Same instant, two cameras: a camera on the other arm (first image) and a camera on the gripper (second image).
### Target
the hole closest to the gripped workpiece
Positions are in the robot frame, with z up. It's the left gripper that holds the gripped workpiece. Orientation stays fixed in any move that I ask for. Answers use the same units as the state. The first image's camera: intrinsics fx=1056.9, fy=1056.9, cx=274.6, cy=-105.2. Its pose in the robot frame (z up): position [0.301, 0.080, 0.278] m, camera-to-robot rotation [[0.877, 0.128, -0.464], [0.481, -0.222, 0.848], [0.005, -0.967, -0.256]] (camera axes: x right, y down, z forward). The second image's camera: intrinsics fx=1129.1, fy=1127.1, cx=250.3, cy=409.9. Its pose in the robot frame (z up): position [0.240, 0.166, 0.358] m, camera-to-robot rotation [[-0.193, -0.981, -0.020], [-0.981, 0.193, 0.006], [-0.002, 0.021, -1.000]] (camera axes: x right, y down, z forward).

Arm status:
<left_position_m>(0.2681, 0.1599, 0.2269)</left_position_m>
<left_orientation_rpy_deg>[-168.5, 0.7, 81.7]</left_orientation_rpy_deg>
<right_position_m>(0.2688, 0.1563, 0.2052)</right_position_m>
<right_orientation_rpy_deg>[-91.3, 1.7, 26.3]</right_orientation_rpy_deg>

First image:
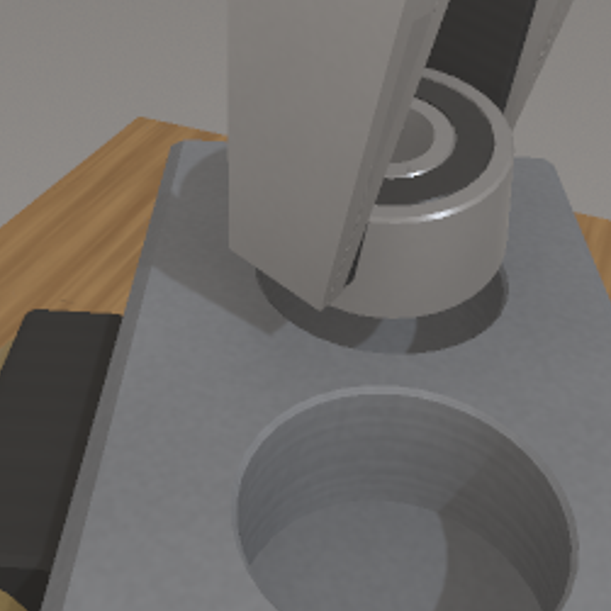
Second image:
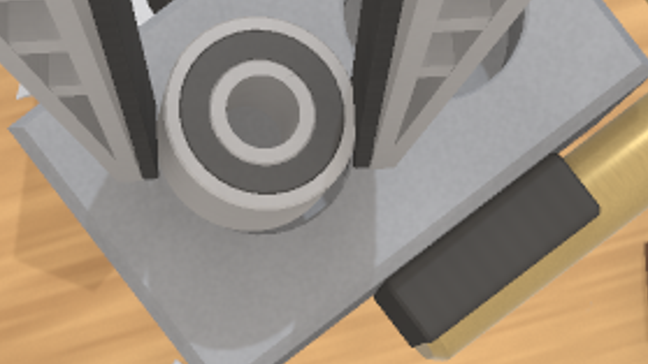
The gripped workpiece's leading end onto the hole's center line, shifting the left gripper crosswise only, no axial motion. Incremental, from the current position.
(0.0005, -0.0018, 0.0000)
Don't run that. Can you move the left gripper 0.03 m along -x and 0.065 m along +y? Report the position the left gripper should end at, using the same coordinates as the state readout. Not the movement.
(0.2381, 0.2249, 0.2269)
